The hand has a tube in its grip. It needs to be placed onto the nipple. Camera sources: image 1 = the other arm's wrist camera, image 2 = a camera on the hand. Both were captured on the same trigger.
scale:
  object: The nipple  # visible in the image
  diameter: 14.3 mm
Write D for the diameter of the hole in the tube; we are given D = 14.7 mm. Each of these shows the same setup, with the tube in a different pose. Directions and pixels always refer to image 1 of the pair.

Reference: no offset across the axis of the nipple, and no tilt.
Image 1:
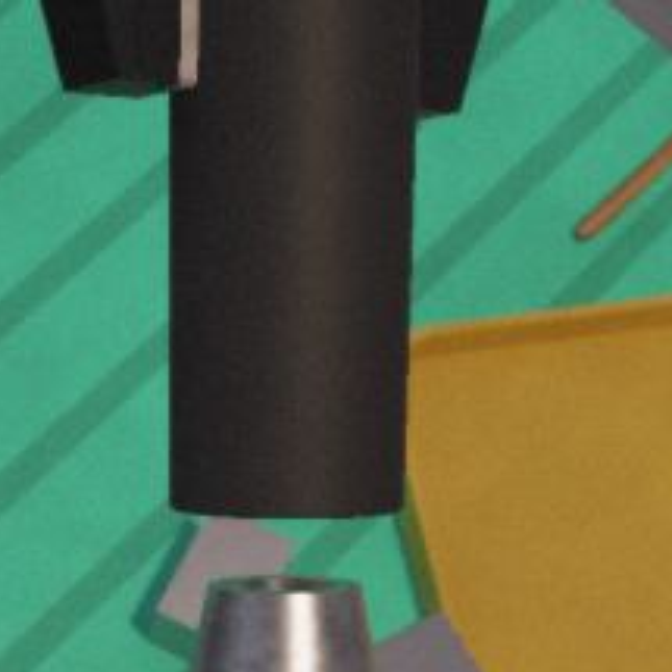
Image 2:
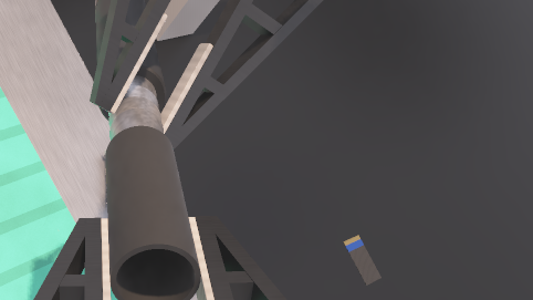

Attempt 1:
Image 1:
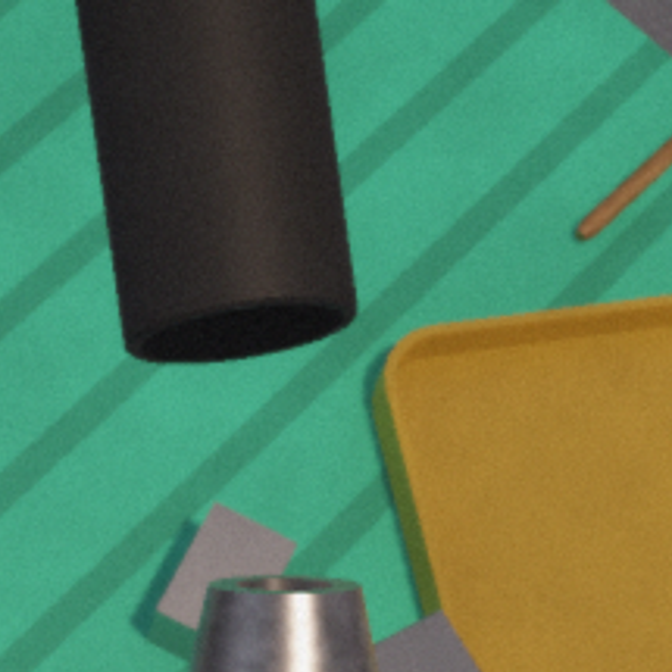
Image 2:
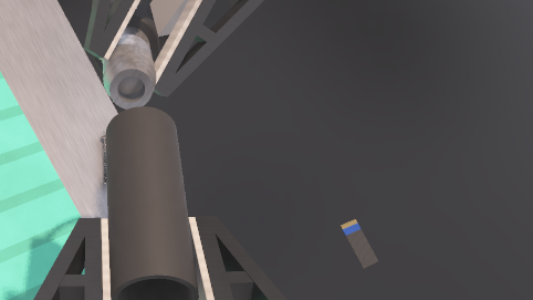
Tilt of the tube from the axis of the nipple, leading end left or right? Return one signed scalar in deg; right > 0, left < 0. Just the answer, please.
9
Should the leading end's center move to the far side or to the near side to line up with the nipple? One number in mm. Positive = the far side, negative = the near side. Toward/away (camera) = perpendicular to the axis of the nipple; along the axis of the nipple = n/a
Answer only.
-2
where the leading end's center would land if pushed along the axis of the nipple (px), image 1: [239, 580]
